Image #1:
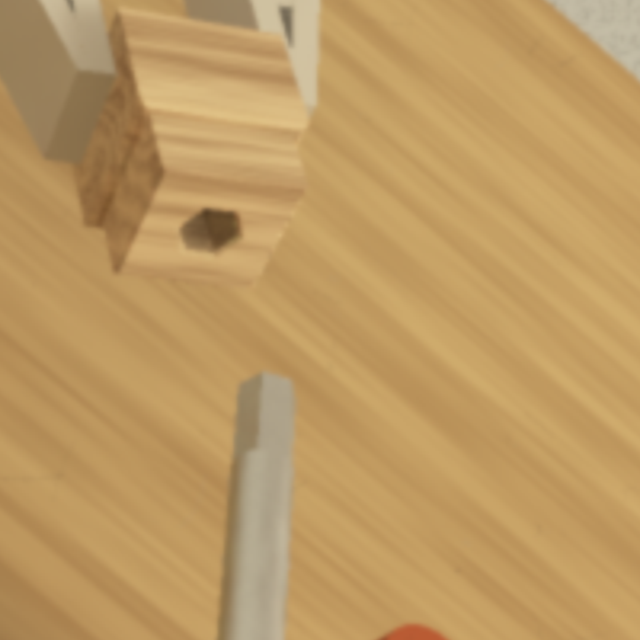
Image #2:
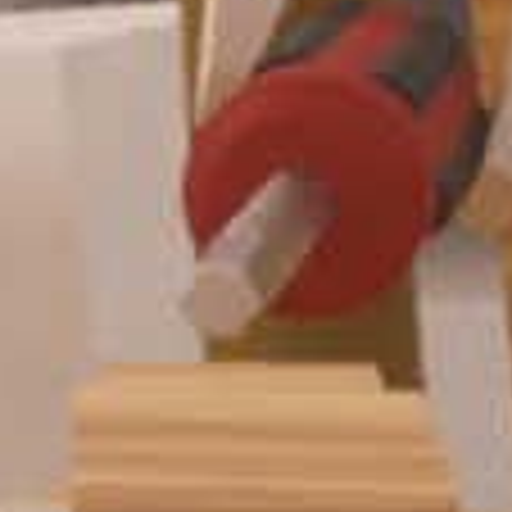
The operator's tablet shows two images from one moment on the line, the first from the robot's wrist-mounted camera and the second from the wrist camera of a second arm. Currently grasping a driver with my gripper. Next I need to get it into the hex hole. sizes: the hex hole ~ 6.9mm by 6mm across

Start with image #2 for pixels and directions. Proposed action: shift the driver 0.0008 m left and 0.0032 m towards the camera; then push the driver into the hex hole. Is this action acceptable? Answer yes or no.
No. That move goes the wrong way. Tilt the driver's rear end 13 degrees left and 7 degrees towards the camera, pivoting on its tip. Shift the driver 0.0008 m left and 0.0032 m away from the camera. Then slide it straight in.
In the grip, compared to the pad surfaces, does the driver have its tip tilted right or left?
left
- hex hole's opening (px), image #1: x=209, y=233
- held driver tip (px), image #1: x=267, y=389
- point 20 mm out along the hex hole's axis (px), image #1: x=246, y=374
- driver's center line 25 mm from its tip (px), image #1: x=253, y=600
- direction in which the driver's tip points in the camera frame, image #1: [0.13, -0.84, 0.53]
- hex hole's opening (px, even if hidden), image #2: x=234, y=483
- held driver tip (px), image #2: x=217, y=301
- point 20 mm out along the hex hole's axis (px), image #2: x=217, y=370
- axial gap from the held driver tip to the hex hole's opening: 0.0249 m
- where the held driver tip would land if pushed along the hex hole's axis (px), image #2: x=239, y=431
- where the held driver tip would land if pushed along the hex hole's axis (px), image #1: x=219, y=210
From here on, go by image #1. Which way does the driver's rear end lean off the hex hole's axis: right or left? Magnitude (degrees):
left, 14 degrees
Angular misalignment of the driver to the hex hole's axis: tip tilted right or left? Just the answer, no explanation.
right
